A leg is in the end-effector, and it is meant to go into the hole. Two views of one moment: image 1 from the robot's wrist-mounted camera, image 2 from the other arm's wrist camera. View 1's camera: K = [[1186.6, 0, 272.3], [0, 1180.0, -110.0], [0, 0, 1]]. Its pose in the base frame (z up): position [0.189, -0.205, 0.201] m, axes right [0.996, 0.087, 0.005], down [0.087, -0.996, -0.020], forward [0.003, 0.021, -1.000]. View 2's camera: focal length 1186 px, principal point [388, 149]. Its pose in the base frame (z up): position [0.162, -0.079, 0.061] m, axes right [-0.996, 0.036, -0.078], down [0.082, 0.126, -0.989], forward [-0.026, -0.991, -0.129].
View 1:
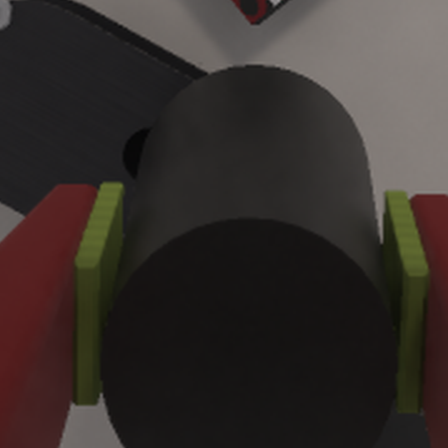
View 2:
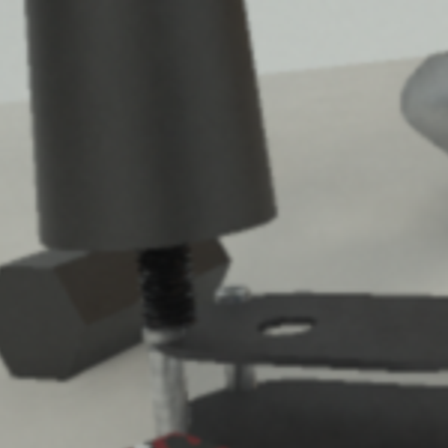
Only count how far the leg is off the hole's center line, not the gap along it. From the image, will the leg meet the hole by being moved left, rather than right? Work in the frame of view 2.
No
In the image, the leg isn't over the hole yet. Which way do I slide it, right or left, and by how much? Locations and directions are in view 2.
Right, 16.1 mm
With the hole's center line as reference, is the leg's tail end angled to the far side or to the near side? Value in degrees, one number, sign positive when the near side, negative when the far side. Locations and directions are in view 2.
-1
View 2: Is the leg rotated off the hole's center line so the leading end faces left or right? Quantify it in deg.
0°
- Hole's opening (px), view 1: [151, 156]
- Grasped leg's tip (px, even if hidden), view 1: [254, 158]
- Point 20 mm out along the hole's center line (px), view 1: [137, 185]
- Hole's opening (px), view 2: [286, 324]
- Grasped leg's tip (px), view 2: [171, 324]
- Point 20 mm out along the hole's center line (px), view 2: [273, 186]
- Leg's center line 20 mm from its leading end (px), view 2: [156, 184]
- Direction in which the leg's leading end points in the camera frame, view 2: [0.08, 0.99, 0.12]
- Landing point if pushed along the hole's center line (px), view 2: [172, 337]
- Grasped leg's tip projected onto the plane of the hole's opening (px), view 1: [255, 155]
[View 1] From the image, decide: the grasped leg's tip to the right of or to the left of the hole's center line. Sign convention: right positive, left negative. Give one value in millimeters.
16.1
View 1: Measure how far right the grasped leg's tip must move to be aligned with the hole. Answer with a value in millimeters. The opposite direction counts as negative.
-16.1
